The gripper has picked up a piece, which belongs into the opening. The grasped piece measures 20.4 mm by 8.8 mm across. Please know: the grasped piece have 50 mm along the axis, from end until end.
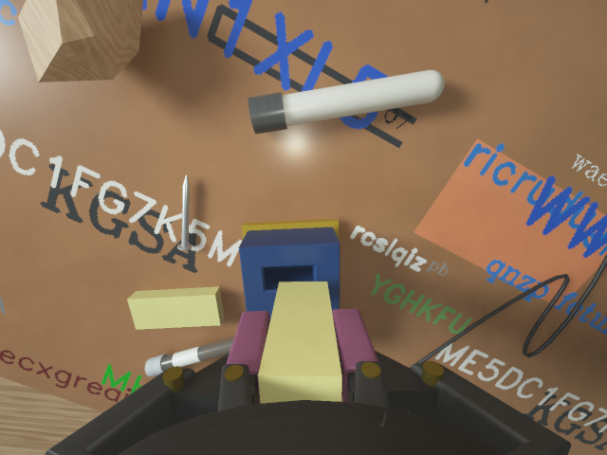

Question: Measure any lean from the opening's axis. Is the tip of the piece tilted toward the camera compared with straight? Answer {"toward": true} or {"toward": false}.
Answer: {"toward": false}
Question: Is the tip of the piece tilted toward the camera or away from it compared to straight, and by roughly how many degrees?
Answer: Away from the camera, 2°
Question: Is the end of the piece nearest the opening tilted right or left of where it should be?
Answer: right
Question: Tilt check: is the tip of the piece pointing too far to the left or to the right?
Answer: right
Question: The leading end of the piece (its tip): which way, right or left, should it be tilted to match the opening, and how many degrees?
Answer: Left, 2°
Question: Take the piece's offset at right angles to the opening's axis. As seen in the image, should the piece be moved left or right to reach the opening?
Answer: Left
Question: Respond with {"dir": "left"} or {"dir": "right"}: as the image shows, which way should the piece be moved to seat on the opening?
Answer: {"dir": "left"}
